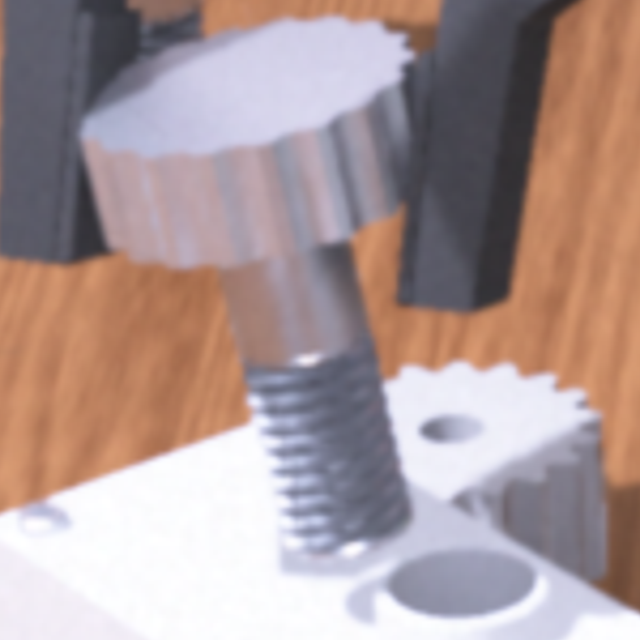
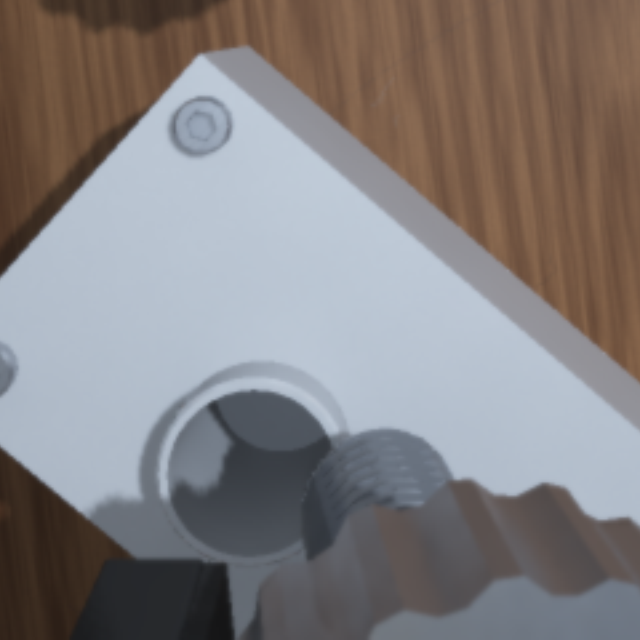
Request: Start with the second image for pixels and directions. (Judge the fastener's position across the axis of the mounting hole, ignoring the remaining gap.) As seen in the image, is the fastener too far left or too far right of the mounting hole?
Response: Too far right

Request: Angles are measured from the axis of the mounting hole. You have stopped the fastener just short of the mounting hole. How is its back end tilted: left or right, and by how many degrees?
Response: Right, 9°
